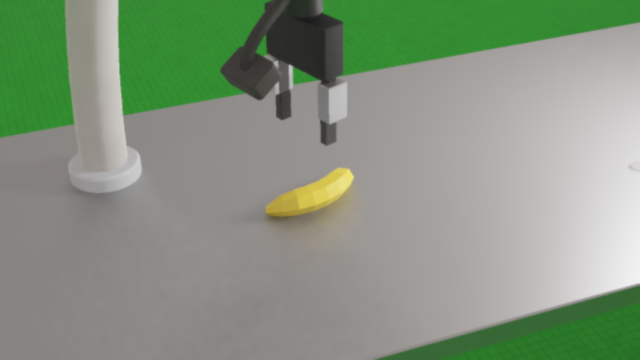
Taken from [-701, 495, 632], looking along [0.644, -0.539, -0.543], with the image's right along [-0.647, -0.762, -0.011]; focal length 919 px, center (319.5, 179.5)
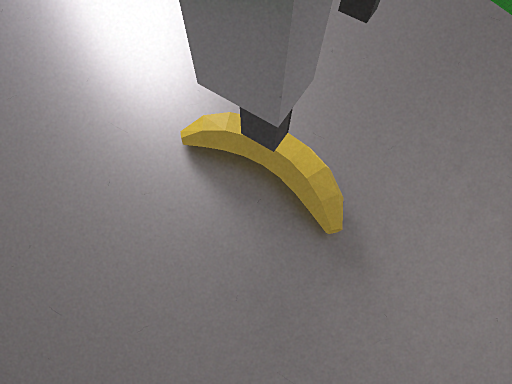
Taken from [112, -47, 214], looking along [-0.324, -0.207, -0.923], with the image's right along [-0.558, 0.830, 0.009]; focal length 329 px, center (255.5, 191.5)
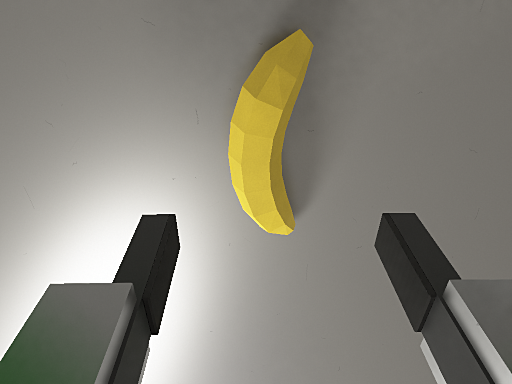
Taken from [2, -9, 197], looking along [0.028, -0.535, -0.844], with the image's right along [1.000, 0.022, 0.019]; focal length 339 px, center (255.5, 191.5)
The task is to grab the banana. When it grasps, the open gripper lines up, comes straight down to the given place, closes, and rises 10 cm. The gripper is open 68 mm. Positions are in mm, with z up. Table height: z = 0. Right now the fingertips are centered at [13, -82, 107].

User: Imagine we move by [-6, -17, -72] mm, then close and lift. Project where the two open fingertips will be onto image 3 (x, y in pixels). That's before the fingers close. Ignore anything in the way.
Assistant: [192, 171] and [317, 171]

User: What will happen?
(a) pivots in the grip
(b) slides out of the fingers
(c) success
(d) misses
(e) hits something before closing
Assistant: d
